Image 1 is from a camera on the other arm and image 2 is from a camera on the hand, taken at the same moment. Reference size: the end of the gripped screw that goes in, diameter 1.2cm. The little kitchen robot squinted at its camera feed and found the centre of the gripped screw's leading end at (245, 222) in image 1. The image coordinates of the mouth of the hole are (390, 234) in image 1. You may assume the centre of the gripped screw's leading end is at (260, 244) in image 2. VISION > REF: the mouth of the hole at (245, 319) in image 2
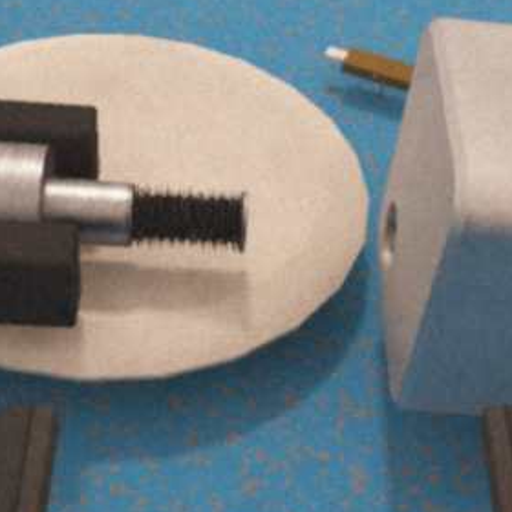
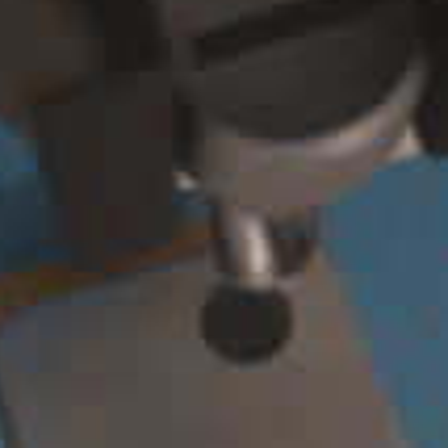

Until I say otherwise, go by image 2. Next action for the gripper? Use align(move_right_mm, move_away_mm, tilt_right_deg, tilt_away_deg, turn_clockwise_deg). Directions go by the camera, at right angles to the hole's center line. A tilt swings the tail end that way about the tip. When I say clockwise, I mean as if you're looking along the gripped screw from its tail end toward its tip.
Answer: align(0.1, 0.3, 2, 1, 0)

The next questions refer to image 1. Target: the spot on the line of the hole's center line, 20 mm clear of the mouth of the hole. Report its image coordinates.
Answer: (281, 225)

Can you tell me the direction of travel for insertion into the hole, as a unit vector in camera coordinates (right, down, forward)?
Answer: [1.00, 0.08, 0.06]

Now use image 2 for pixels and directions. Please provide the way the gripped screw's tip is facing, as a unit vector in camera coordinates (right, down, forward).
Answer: [0.08, 0.20, 0.98]

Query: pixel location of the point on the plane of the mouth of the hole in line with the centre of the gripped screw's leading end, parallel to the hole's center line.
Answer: (245, 321)

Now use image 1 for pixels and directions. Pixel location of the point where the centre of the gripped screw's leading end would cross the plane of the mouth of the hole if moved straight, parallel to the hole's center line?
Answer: (390, 234)
